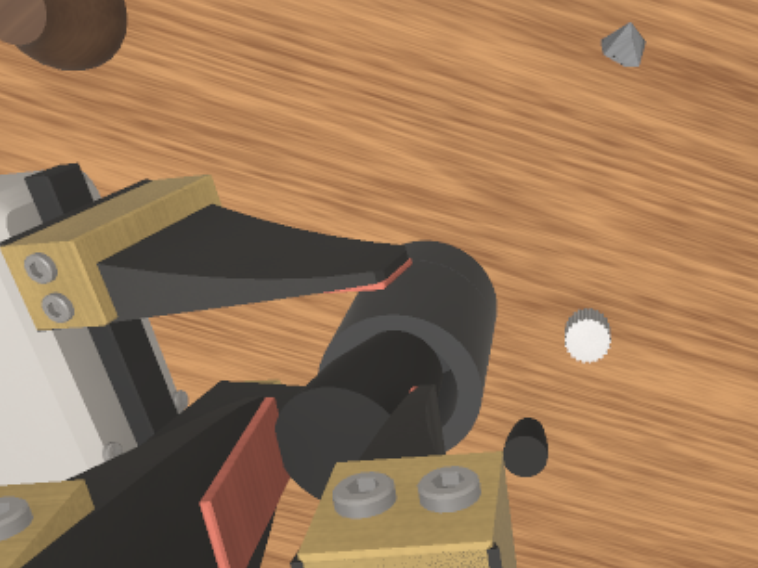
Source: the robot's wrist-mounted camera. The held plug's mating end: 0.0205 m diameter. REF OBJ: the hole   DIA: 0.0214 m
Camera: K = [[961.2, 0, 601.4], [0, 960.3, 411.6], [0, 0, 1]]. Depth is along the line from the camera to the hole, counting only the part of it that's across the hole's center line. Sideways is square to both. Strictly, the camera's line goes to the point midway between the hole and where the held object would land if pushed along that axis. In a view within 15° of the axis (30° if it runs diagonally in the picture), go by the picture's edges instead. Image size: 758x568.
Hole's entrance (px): (400, 391)
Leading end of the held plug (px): (400, 370)
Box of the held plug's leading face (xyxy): [358, 330, 442, 409]
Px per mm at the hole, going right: 5.5
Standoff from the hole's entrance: 1 mm
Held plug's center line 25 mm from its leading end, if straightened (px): (376, 435)
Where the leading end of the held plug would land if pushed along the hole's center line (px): (401, 367)

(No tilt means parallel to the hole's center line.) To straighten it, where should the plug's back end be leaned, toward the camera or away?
It should be leaned toward the camera.

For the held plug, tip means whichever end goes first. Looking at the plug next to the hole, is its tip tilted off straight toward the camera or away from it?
Its tip is tilted off toward the camera.

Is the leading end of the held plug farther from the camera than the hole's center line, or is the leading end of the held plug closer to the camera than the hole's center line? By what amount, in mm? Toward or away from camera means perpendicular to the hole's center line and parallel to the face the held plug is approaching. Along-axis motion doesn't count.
Closer, 5 mm

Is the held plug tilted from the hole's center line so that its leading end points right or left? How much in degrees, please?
Right, 8°
